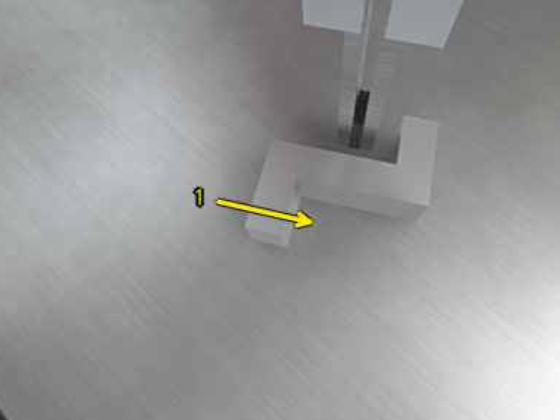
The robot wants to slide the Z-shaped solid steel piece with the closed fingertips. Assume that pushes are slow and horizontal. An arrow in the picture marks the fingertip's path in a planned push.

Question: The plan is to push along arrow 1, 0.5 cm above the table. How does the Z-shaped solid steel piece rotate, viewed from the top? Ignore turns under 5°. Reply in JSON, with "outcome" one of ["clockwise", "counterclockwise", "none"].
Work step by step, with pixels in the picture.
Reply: The push goes from (218, 201) to (309, 222).
In the picture, it goes mostly right.
The center of mass is at (345, 181). Projected to the push's height, it's at (345, 186).
The push's line passes below the center of mass.
Pushing right, below the center of mass, turns it counterclockwise.
Answer: {"outcome": "counterclockwise"}
